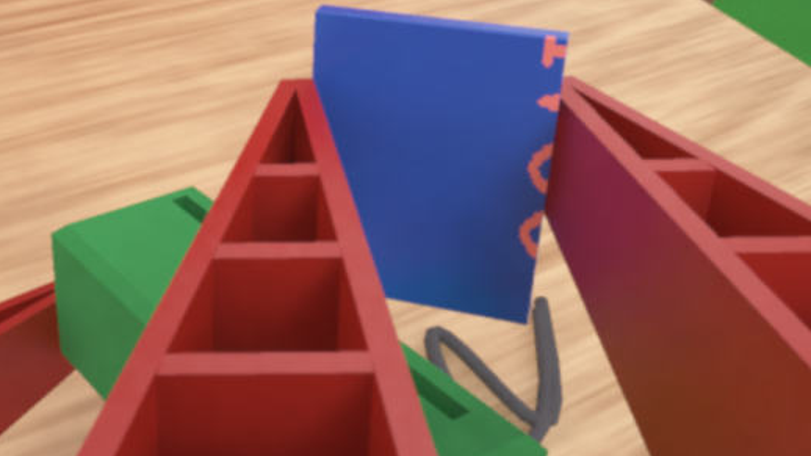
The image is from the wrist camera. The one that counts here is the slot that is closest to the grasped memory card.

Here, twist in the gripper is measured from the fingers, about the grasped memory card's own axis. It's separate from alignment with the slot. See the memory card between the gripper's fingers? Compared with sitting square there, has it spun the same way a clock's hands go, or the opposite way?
It has spun the same way as a clock's hands, by 21°.
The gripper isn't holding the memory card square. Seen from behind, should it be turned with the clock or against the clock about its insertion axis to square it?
It should be turned against the clock.
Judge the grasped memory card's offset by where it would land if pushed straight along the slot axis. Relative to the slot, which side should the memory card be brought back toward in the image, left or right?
Left
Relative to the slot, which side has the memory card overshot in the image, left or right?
Right
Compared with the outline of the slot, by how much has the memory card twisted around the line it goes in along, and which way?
Anticlockwise, 37°.
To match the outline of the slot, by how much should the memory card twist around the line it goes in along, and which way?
Clockwise, 37°.
